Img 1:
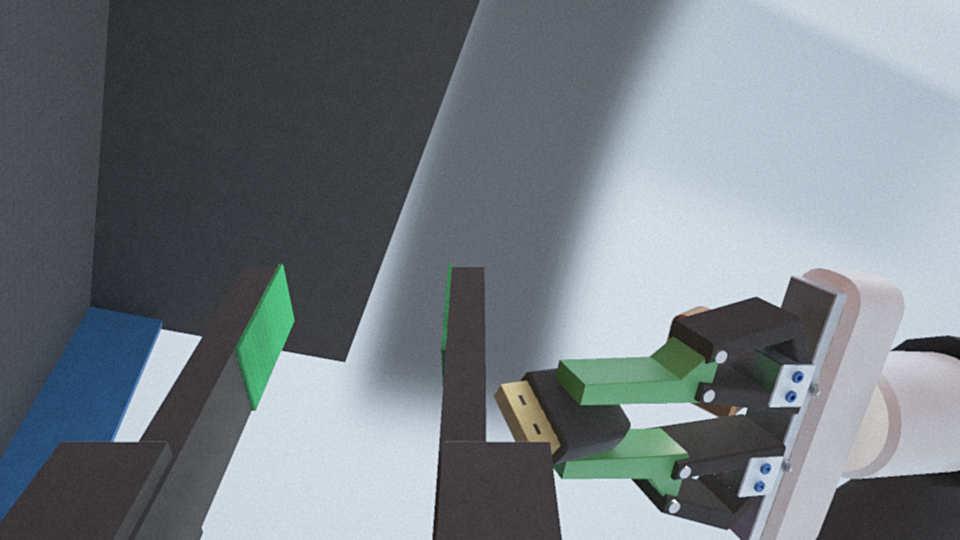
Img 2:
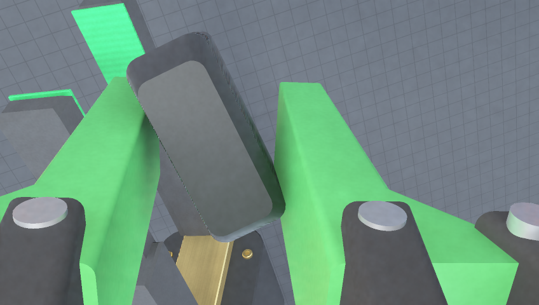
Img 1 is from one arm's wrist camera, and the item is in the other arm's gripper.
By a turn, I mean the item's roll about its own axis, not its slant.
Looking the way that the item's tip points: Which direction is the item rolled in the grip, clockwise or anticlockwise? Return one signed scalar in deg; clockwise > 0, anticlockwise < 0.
-28
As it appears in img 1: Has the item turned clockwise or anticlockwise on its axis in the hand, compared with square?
clockwise
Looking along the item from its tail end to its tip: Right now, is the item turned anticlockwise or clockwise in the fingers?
anticlockwise
